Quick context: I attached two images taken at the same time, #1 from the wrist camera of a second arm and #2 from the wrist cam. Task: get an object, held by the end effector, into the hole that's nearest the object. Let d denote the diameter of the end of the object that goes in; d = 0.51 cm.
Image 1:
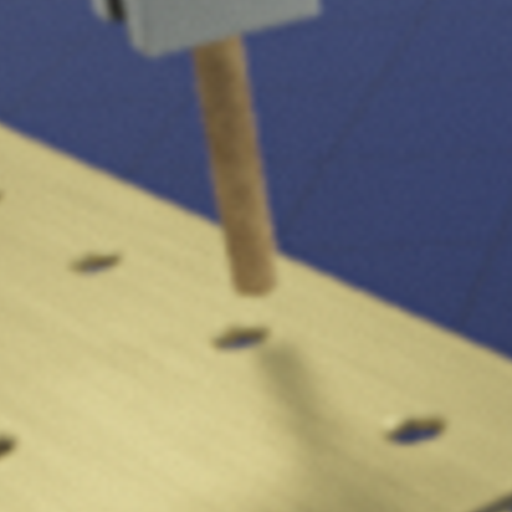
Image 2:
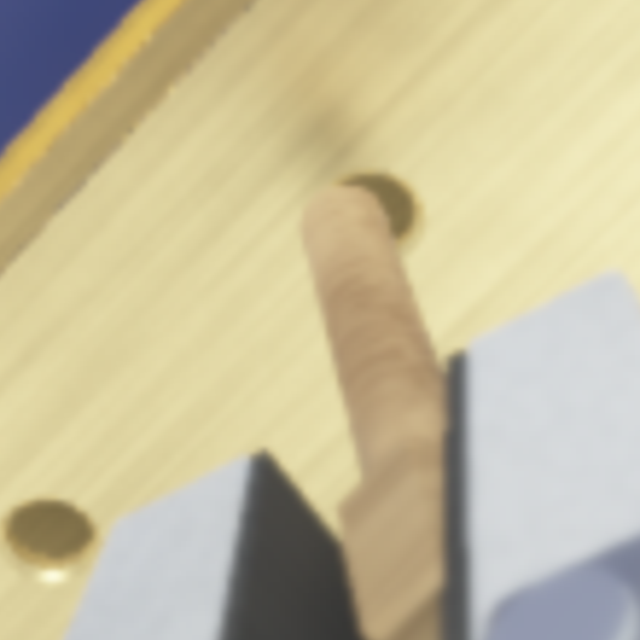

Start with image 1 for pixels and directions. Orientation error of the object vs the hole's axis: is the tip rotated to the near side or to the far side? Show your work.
If it were straight, the object would be seen about 66° from end-on
It's seen about 57° from end-on
Its rear end leans 66 - 57 = 9° to the near side, so its tip points to the far side
Answer: Far side

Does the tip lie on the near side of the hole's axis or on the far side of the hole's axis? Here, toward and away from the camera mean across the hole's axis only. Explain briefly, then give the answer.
Image 1: tip at (255, 284), hole at (239, 336)
Image 2: tip at (342, 224), hole at (370, 220)
Let g be the gap along the axis, d the offset away from image 1's camera, and s the offset to the right in image 1
s ≈ 2.8 mm
In image 1 it looks 5.0 mm out along the axis: 0.91 g + 0.42 d = 5.0
In image 2 it looks -1.6 mm across the axis (right is positive): -0.94 d - 0.35 s = -1.6
Solving: g = 5.2 mm, d = 0.7 mm
Answer: Far side

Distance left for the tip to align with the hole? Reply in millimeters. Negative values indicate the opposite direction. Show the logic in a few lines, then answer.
Tip at (255, 284), hole at (239, 336)
Gap along the axis ≈ 5.2 mm
Pushed straight in, it lands at (263, 328)
Its miss has a component of 25.8 px right
Scale that way ≈ 9.22 px/mm
Offset = 25.8 / 9.22 = 2.8 mm
Answer: +2.8

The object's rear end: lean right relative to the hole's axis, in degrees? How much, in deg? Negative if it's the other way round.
+1

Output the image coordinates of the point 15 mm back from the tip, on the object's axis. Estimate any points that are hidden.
(235, 164)

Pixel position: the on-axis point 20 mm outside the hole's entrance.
(206, 165)

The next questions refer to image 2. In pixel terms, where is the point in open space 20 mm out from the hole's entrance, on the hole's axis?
(369, 395)

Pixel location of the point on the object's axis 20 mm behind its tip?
(392, 386)

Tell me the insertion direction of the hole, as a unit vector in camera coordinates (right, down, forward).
[-0.04, -0.40, 0.91]

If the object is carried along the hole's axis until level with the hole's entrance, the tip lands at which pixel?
(344, 186)
